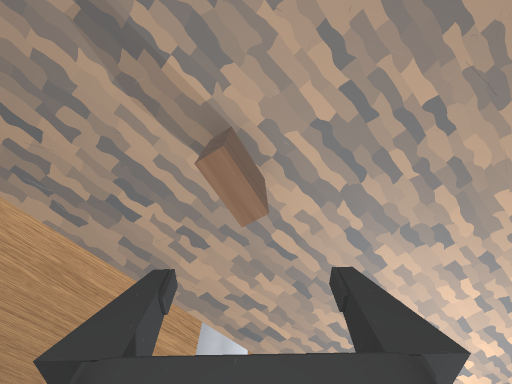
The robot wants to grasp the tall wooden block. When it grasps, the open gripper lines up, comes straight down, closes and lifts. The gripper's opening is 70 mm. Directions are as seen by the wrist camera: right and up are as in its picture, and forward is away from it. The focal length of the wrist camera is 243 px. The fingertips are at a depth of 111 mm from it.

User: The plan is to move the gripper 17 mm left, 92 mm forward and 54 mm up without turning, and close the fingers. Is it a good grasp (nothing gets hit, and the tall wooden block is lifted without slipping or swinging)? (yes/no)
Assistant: yes
